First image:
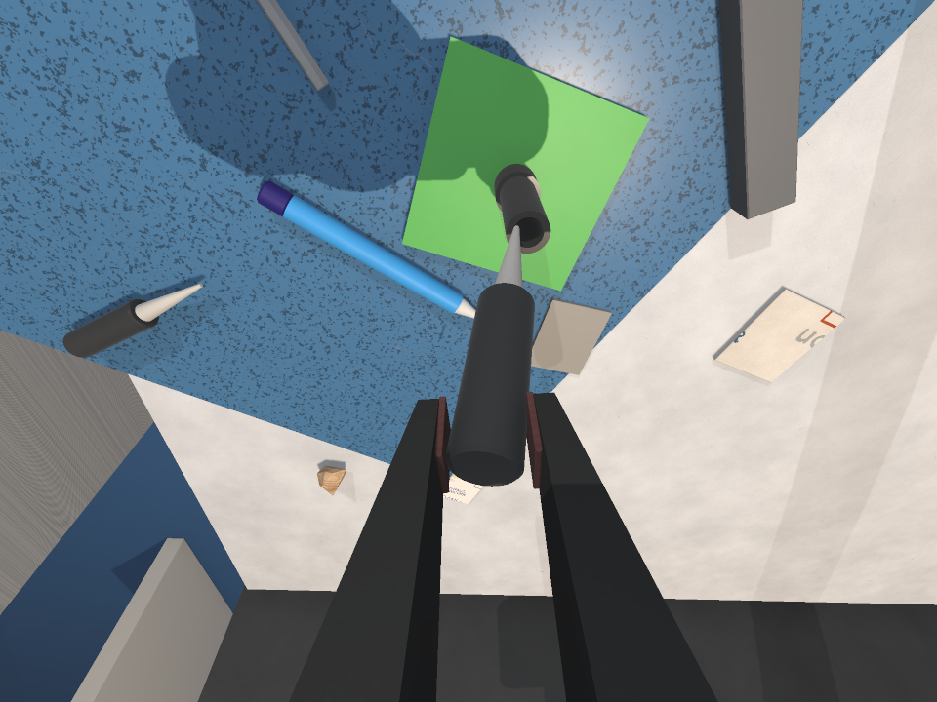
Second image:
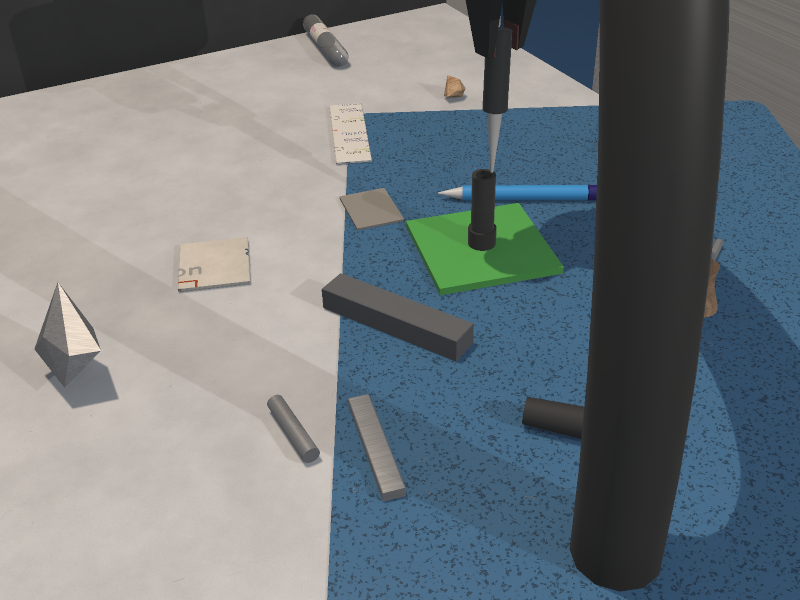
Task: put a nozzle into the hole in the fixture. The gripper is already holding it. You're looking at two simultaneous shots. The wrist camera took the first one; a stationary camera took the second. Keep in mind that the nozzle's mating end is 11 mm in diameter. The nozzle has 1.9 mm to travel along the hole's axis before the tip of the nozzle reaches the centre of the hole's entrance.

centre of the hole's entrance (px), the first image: (528, 232)
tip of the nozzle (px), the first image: (516, 228)
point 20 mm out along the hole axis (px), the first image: (534, 254)
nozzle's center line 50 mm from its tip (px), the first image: (504, 314)
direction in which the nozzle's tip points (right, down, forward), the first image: [0.13, -0.73, 0.67]
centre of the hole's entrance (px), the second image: (484, 174)
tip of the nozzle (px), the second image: (491, 172)
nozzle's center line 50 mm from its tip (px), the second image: (495, 104)
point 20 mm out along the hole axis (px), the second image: (484, 150)
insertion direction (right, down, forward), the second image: [0.03, 0.80, 0.60]
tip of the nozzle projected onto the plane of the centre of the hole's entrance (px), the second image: (491, 174)
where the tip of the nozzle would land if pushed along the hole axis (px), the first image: (516, 226)
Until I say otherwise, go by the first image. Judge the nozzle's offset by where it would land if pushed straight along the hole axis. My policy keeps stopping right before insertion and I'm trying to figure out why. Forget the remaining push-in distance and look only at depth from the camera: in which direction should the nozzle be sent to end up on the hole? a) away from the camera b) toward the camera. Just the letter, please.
a
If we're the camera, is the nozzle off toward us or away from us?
toward us
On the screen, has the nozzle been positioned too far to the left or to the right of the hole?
It has been positioned too far to the left.
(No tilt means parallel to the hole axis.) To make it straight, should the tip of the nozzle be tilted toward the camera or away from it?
The tip should be tilted 7° away from the camera.
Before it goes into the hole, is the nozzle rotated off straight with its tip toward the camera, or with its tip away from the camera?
It's rotated with its tip toward the camera.
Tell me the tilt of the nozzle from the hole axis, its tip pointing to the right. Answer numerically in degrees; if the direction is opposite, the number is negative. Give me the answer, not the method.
11
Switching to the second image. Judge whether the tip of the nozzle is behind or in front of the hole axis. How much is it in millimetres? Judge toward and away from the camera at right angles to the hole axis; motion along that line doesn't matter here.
behind, 0.9 mm
